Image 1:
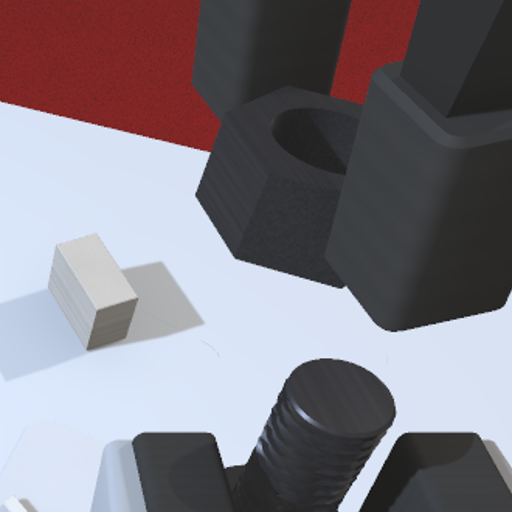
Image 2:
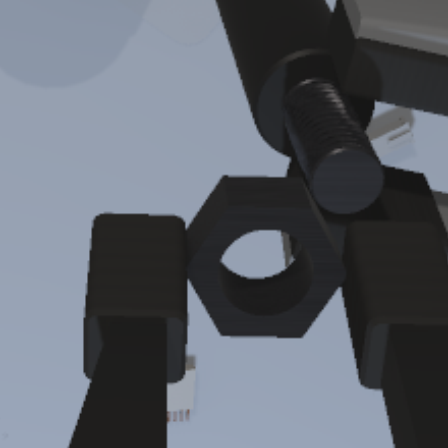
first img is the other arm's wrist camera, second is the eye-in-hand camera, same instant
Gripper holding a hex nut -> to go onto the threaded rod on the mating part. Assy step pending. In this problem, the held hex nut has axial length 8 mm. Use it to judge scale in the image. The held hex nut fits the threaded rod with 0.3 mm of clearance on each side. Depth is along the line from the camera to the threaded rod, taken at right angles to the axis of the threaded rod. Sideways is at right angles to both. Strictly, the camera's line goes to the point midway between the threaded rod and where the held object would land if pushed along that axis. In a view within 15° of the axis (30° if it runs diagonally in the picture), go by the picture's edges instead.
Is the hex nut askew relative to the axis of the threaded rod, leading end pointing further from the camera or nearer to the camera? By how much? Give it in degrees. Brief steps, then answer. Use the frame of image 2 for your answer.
Leading end at [258, 237]
10 mm back along its center line: [267, 280]
If it were straight, that would be at [271, 287]
The difference has a component of 7.6 px nearer to the camera
At about 7.65 px/mm, that's 7.6 / 7.65 = 1.0 mm
Its back end leans asin(1.0 / 10) = 6° that way, so its leading end points further from the camera
So: Further, 6°
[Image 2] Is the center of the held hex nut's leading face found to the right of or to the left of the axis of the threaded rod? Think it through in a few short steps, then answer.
Leading end at [258, 237], threaded rod at [347, 181]
Gap along the axis ≈ 9.2 mm
Pushed straight on, it lands at [247, 197]
Its miss has a component of 100.0 px to the left
Scale that way ≈ 7.88 px/mm
Offset = 100.0 / 7.88 = 12.7 mm
So: Left
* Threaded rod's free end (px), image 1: [341, 394]
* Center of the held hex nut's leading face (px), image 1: [294, 225]
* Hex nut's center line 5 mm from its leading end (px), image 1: [316, 177]
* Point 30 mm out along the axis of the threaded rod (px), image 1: [511, 91]
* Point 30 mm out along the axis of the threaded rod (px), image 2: [412, 329]
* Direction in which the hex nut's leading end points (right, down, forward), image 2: [-0.02, -0.24, 0.97]
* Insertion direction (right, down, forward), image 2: [-0.07, -0.32, 0.94]
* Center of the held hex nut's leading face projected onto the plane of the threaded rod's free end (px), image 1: [262, 301]
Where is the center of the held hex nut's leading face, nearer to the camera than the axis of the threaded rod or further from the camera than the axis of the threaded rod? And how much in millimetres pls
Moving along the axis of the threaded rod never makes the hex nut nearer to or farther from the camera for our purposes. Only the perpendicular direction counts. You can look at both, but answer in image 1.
Further, 8.2 mm
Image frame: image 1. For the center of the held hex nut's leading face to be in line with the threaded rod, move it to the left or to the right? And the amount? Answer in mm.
Right, 10.0 mm
